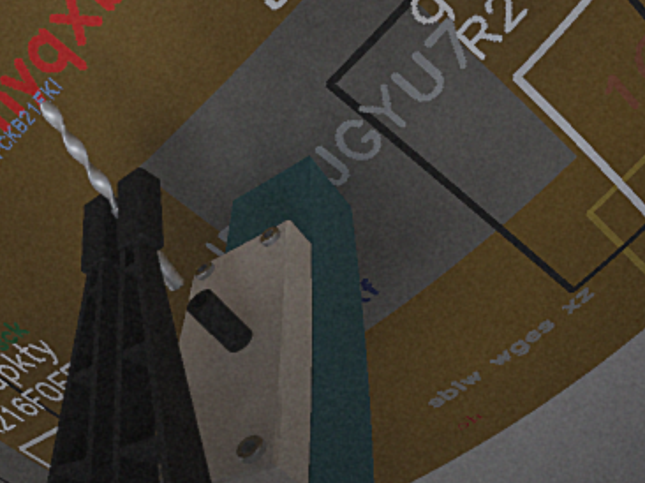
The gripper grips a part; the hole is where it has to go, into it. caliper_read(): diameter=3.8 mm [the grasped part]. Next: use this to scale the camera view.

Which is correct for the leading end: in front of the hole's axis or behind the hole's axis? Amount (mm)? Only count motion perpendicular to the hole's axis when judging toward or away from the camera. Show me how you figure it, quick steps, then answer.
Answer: Leading end at (178, 287), hole at (199, 301)
Gap along the axis ≈ 7.7 mm
Pushed straight in, it lands at (199, 307)
Its miss has a component of 4.6 px toward the viewer
Scale that way ≈ 2.05 px/mm
Offset = 4.6 / 2.05 = 2.2 mm
=> In front, 2.2 mm
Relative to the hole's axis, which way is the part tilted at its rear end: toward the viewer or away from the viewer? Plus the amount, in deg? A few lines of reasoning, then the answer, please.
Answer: If it were straight, the part would be seen about 63° from end-on
It's seen about 79° from end-on
Its rear end leans 79 - 63 = 16° away from the viewer, so its leading end points toward the viewer
=> Away, 16 degrees
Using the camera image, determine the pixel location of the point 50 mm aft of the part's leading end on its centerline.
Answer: (50, 111)
